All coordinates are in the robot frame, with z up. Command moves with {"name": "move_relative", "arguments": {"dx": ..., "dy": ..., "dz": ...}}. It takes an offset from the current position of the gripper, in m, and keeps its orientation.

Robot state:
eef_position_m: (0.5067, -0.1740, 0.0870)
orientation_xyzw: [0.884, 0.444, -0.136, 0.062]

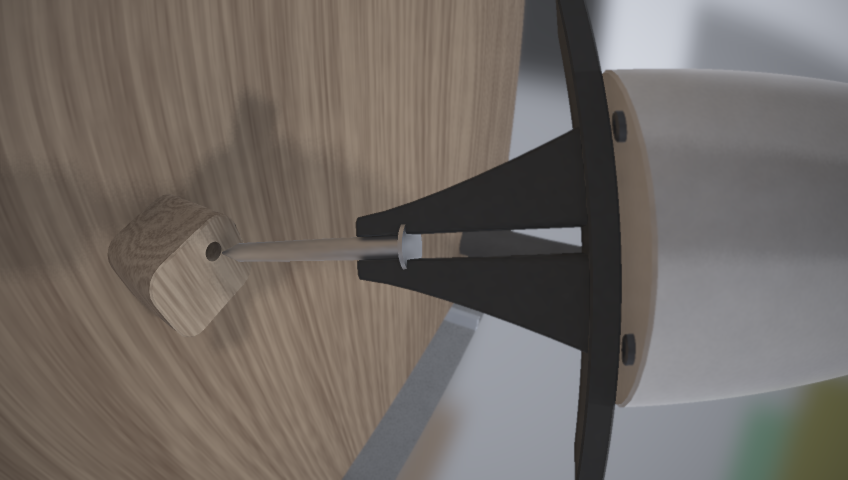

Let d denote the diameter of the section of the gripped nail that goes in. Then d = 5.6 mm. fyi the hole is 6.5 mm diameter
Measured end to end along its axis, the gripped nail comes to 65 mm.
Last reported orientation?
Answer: [0.884, 0.444, -0.136, 0.062]
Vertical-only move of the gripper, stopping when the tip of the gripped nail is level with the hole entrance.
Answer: {"name": "move_relative", "arguments": {"dx": 0.0000, "dy": 0.0000, "dz": -0.0014}}
